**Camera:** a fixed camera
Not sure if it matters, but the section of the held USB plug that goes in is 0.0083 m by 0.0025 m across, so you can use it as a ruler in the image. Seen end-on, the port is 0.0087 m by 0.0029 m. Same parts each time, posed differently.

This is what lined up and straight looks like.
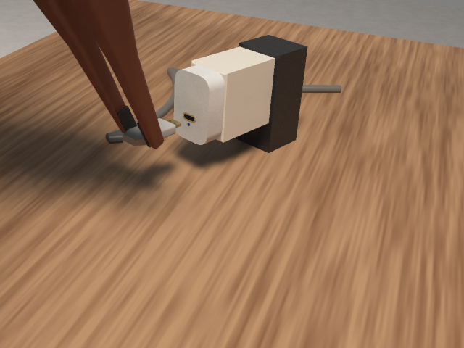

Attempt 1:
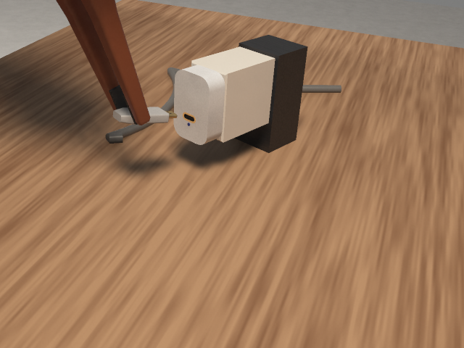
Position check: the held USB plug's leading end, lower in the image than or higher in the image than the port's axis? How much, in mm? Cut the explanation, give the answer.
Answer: 4.9 mm higher
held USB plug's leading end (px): (173, 114)
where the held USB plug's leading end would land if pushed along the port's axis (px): (187, 109)

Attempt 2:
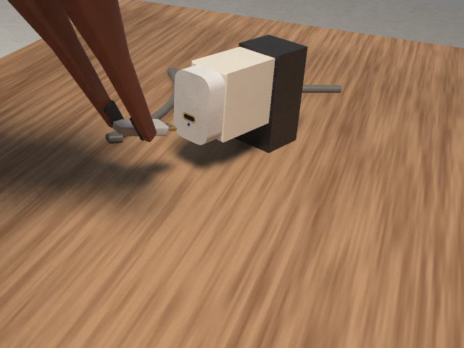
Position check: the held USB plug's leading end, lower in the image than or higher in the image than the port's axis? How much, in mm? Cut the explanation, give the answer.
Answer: 2.0 mm lower
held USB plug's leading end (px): (173, 127)
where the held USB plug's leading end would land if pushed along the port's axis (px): (188, 121)

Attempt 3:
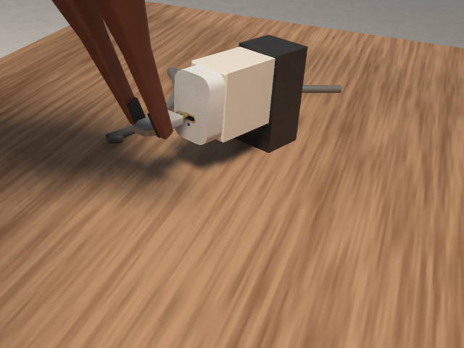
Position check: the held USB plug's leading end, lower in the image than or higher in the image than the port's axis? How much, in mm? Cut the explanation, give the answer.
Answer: 3.4 mm higher
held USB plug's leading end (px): (183, 113)
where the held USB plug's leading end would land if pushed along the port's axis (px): (184, 113)

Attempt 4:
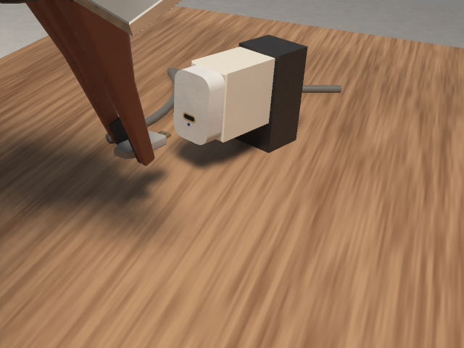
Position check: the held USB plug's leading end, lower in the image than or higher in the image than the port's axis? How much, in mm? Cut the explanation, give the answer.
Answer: 4.0 mm lower
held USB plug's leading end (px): (166, 133)
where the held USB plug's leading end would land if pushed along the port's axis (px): (190, 124)

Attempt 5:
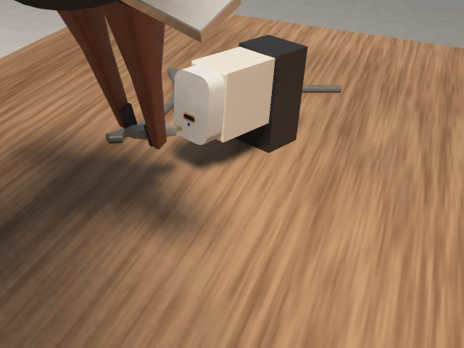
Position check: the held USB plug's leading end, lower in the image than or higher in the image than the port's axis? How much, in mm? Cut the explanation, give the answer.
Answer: 3.0 mm lower
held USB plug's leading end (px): (177, 127)
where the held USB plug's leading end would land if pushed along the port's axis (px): (189, 123)

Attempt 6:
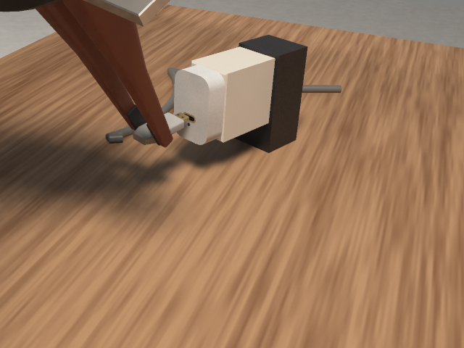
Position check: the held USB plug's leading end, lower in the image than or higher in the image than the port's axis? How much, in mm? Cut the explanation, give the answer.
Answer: 2.0 mm higher
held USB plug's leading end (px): (184, 115)
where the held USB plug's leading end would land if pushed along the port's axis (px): (186, 115)

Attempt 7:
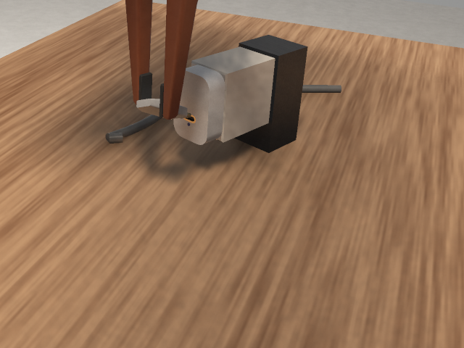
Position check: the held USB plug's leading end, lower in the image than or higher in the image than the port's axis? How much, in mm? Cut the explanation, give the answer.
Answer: 1.7 mm higher
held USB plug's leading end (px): (185, 115)
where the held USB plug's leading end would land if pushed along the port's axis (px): (196, 111)
